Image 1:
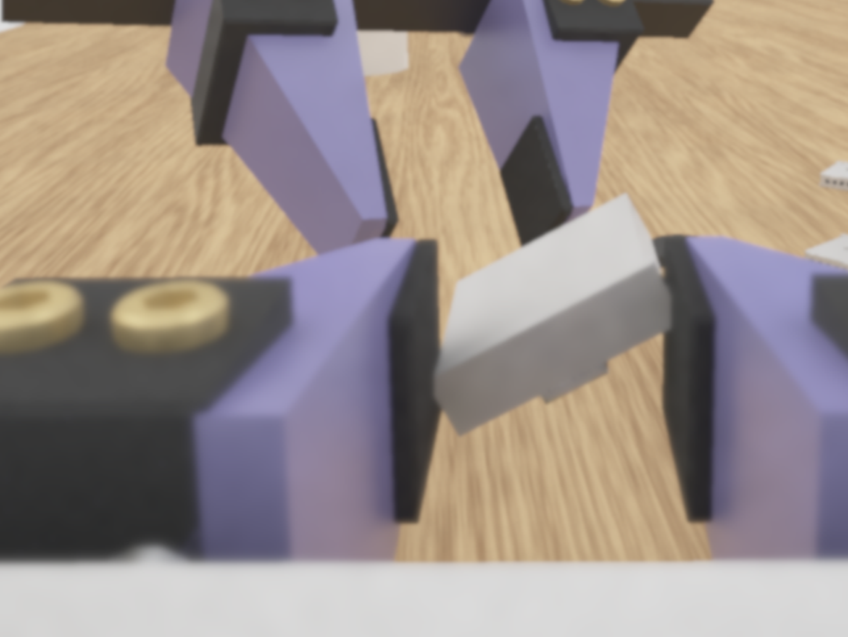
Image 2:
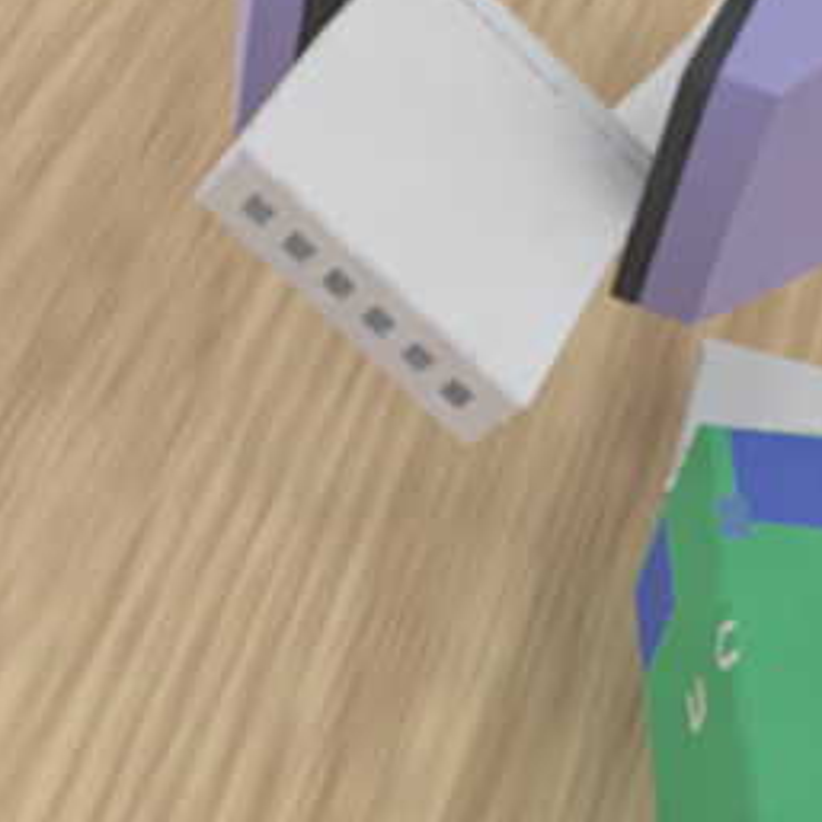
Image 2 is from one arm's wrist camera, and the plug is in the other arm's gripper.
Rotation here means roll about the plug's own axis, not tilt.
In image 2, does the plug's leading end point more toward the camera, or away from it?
Toward
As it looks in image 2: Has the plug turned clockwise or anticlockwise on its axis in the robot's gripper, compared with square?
Clockwise
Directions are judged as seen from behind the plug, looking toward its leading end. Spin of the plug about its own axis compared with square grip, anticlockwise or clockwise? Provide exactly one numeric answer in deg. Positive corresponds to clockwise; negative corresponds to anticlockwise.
-28
